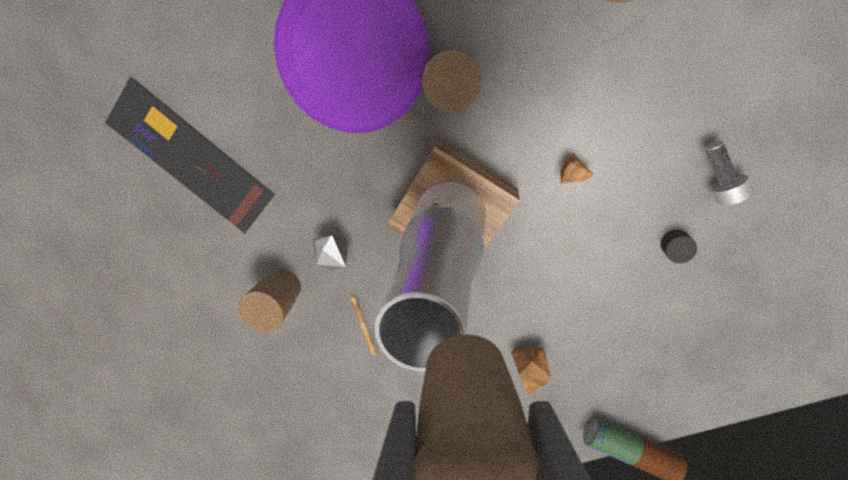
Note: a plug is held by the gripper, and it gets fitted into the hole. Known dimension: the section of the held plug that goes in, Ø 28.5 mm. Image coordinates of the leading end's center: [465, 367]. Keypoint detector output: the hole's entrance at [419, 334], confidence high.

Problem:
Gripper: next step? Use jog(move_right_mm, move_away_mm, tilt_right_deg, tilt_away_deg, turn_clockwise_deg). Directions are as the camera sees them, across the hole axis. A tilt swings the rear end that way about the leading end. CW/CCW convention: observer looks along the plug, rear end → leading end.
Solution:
jog(-17.0, 3.6, -7, 0, 0)
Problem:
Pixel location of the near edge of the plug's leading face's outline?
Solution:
[472, 334]
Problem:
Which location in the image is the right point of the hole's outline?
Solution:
[459, 341]
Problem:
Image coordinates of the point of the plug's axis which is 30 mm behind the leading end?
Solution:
[472, 441]
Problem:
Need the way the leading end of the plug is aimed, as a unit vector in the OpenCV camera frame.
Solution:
[0.00, -0.39, 0.92]
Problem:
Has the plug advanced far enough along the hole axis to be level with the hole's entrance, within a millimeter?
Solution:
No
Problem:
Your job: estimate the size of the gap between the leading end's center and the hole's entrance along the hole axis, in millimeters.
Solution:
18.4 mm
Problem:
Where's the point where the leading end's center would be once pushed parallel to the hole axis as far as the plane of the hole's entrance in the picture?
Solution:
[468, 334]
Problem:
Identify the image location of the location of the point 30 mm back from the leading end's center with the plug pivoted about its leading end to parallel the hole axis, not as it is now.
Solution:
[458, 439]
